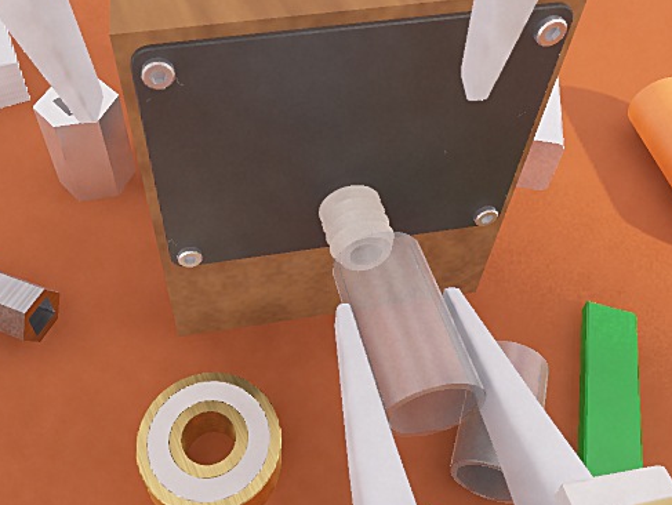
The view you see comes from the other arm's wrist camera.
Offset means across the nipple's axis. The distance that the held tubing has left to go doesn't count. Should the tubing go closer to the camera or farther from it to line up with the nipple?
Farther
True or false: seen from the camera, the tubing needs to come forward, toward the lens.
False
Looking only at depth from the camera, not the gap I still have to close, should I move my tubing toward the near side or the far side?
Toward the far side.
